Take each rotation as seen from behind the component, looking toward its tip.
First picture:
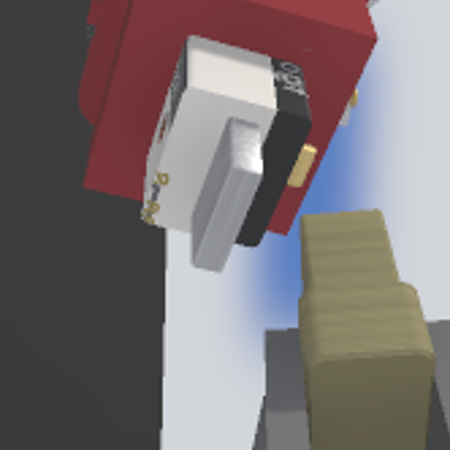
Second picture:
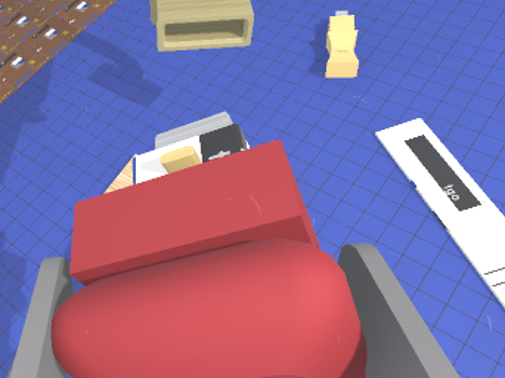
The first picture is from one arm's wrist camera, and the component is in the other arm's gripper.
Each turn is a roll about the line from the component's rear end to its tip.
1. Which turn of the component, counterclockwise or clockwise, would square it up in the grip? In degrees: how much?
22° clockwise

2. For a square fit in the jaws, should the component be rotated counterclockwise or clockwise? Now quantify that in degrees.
22° clockwise
